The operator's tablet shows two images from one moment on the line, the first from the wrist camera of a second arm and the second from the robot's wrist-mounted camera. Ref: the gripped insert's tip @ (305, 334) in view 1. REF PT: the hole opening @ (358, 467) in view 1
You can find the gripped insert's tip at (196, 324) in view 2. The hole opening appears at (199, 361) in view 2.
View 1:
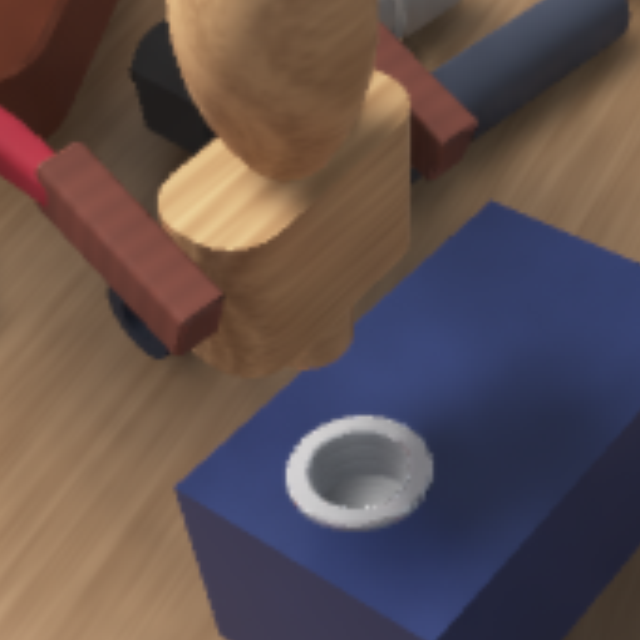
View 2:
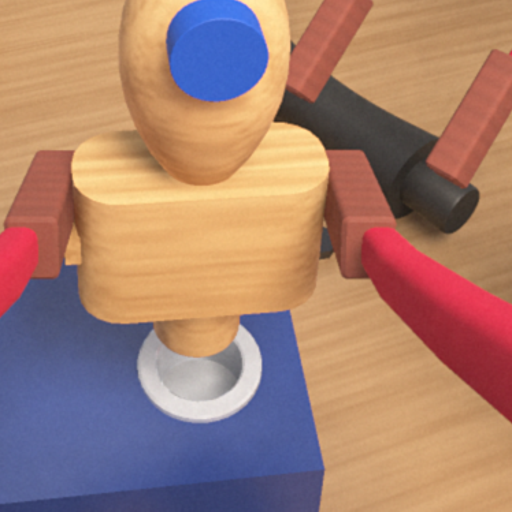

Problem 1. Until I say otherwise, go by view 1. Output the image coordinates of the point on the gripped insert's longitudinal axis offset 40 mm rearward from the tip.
(278, 64)
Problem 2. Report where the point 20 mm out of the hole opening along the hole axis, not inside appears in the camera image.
(344, 359)
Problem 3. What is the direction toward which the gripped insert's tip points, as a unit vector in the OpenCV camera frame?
[0.01, 0.55, 0.84]
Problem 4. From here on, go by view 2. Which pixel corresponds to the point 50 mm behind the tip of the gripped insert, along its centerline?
(204, 18)
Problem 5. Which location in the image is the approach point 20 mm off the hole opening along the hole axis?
(199, 278)
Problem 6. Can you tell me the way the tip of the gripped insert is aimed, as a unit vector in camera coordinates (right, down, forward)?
[-0.02, 0.86, 0.52]
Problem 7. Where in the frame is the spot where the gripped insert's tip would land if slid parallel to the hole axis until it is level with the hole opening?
(196, 403)
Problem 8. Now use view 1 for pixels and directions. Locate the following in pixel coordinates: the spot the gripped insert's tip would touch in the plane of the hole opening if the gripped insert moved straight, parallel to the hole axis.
(323, 438)
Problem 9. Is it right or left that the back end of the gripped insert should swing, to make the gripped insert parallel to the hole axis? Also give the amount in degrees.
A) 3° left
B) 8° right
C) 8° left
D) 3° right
A
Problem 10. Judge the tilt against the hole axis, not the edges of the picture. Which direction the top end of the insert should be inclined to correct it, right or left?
It should be inclined to the left.
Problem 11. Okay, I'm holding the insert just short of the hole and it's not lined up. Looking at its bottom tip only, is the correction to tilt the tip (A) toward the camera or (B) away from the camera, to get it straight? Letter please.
A
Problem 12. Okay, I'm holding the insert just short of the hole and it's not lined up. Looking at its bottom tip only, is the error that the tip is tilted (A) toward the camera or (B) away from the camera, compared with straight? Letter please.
B
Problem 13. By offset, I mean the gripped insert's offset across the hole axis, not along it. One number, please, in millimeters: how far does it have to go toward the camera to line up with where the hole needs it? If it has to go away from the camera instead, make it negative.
+6.2 mm
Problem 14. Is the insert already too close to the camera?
No
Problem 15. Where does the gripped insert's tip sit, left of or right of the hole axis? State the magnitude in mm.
left, 4.1 mm
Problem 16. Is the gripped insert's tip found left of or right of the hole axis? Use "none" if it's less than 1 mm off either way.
left
